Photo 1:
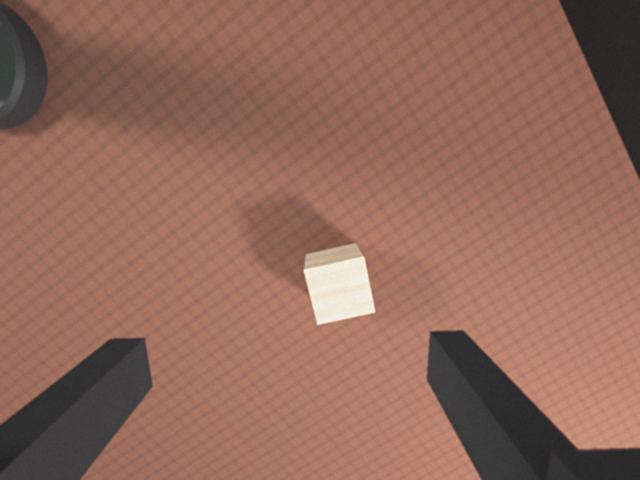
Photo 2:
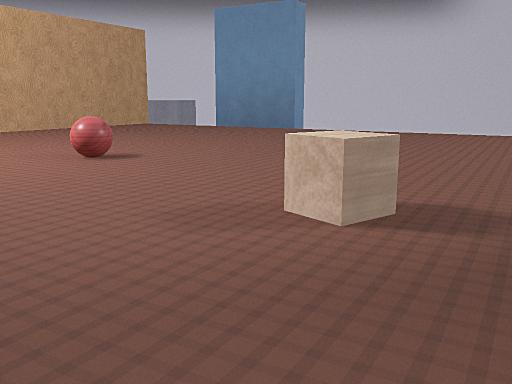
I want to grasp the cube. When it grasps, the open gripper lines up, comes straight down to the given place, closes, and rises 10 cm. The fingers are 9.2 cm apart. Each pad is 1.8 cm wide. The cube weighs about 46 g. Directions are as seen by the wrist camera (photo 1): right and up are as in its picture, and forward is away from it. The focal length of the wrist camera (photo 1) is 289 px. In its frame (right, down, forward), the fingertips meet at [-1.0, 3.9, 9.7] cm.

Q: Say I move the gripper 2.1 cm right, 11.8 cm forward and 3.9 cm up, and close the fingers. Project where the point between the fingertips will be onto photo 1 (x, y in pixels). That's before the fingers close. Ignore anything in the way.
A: [335, 239]

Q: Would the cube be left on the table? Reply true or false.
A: true
